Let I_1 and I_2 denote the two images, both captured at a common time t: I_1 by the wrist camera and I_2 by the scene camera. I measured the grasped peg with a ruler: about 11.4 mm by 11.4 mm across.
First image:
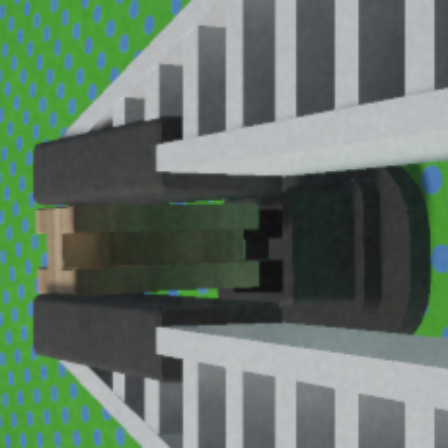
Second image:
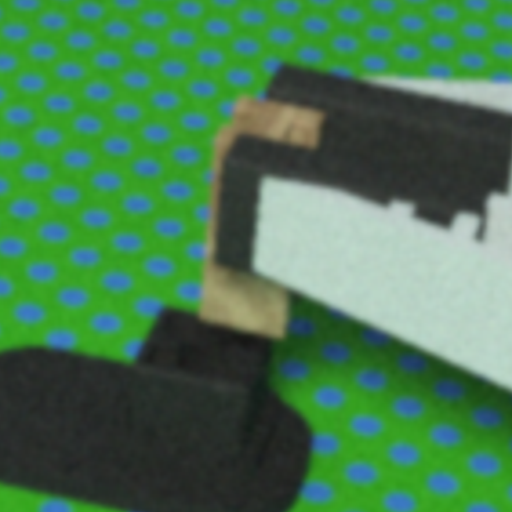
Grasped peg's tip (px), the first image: [236, 244]
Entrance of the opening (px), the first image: [256, 249]
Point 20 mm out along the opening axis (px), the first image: [139, 249]
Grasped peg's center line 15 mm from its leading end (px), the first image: [143, 247]
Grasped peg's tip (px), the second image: [252, 306]
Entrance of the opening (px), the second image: [204, 346]
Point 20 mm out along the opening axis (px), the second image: [215, 221]
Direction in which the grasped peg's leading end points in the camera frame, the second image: [-0.11, 0.80, 0.59]
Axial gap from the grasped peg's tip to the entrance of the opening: 7.7 mm
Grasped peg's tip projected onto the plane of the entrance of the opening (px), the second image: [247, 353]
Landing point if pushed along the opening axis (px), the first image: [280, 245]
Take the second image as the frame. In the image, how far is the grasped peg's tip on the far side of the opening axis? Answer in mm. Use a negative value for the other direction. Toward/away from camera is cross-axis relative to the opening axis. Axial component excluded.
-0.7
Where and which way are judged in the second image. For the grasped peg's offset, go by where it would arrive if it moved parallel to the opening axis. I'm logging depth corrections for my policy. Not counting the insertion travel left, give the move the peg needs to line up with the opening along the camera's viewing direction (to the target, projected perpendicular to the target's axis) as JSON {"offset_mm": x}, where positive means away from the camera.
{"offset_mm": 0.7}
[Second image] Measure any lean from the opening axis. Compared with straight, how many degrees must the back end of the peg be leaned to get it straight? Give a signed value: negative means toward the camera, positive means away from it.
+1.6°
